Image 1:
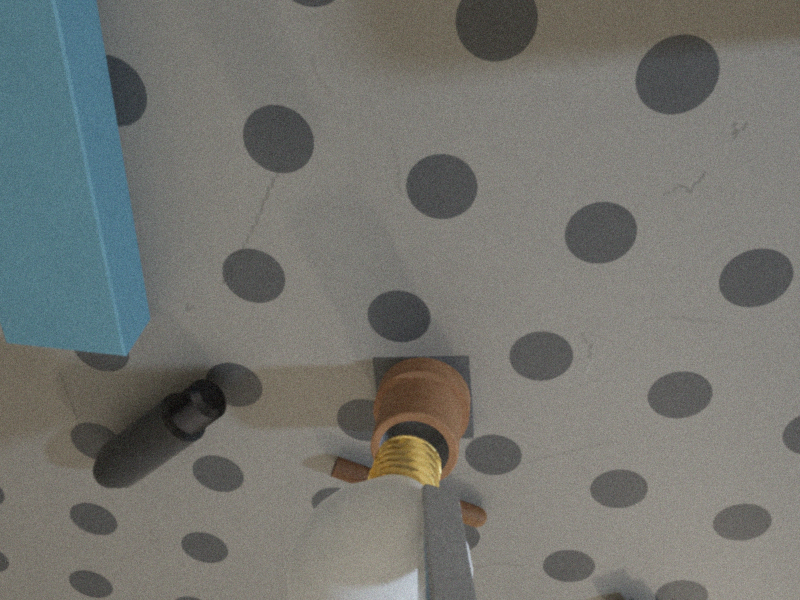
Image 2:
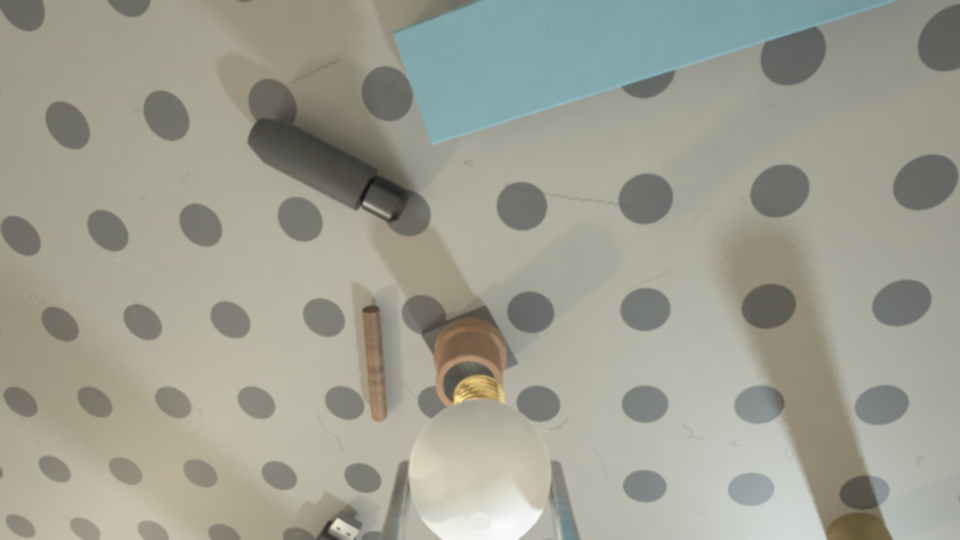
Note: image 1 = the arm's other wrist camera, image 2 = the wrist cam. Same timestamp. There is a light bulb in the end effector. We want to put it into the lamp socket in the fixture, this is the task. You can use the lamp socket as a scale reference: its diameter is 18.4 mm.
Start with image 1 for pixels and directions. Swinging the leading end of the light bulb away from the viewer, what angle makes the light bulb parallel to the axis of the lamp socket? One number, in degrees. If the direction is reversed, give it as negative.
-1

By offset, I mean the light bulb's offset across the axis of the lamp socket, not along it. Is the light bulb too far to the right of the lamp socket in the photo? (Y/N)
N

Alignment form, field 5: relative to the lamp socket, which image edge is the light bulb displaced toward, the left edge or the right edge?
Left edge

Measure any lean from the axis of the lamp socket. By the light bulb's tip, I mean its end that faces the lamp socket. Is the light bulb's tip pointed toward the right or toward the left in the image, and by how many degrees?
Toward the right, 2°

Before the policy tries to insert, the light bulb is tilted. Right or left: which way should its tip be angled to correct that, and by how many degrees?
Left, 2 degrees

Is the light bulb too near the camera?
Yes

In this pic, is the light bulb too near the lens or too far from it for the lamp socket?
Too near
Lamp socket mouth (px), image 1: [414, 450]
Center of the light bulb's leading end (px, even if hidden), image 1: [408, 462]
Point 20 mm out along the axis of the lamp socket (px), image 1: [405, 500]
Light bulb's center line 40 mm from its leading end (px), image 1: [379, 578]
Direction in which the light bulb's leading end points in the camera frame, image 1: [0.16, -0.39, 0.91]
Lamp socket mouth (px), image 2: [469, 384]
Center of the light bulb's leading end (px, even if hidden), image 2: [479, 396]
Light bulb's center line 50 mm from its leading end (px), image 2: [480, 500]
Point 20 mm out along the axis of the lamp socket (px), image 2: [468, 418]
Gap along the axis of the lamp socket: 10.1 mm
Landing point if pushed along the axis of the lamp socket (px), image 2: [479, 380]
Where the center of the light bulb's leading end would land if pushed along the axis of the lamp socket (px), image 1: [413, 438]
